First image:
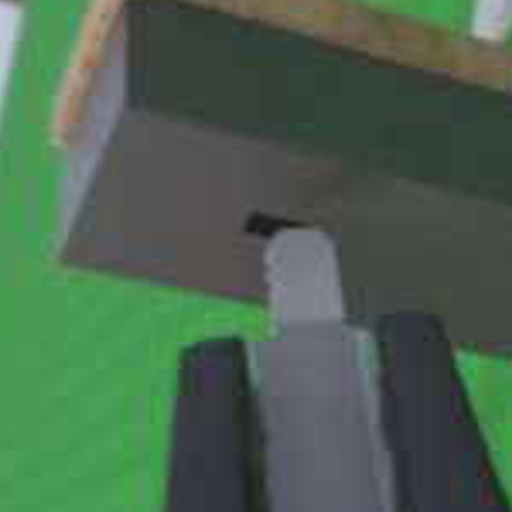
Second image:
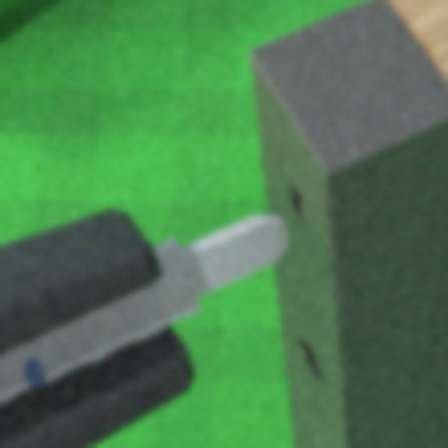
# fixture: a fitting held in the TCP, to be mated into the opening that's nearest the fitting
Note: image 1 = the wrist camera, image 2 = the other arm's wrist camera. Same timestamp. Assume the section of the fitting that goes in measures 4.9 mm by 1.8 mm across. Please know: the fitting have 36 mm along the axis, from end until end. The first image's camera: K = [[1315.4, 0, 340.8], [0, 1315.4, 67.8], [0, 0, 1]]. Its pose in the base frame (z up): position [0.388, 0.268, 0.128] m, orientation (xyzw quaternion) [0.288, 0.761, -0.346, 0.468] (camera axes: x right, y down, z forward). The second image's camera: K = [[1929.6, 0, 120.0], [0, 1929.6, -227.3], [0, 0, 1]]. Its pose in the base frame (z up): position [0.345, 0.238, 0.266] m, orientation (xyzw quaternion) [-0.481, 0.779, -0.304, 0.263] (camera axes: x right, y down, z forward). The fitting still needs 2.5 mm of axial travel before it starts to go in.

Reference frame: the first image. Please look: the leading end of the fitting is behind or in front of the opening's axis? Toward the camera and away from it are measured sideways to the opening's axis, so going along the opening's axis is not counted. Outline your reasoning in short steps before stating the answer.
The first image: tip at [297, 233], opening at [278, 229]
The second image: tip at [284, 230], opening at [296, 202]
Let g be the gap along the axis, d the offset away from the first image's camera, and s the offset to the right in the first image
s ≈ 1.4 mm
In the first image it looks 0.5 mm out along the axis: 0.69 g + 0.72 d - 0.01 s = 0.5
In the second image it looks 2.3 mm out along the axis: 0.98 g + 0.19 d + 0.11 s = 2.3
Solving: g = 2.5 mm, d = -1.7 mm
So: in front

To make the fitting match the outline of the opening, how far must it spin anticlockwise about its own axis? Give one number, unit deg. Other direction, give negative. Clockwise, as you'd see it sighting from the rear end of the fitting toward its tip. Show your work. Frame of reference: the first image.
Across its tip, its midline runs from [279, 235] to [315, 232]
Matched to the opening, that would run from [280, 229] to [313, 237]
So it's rolled about 24° anticlockwise
So: -24

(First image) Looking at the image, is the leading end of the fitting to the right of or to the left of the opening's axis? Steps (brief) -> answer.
Tip at [297, 233], opening at [278, 229]
Gap along the axis ≈ 2.5 mm
Pushed straight in, it lands at [294, 211]
Its miss has a component of 17.6 px to the right
Scale that way ≈ 12.91 px/mm
Offset = 17.6 / 12.91 = 1.4 mm
So: right
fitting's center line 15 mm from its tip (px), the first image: [316, 390]
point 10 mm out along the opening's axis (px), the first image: [289, 325]
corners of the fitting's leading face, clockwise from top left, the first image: [279, 230], [315, 227], [315, 237], [279, 240]
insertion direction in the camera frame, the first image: [-0.11, -0.59, 0.80]
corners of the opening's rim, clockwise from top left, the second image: [290, 179], [300, 195], [302, 225], [293, 209]
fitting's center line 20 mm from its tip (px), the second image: [107, 310]
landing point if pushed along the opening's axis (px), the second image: [306, 220]
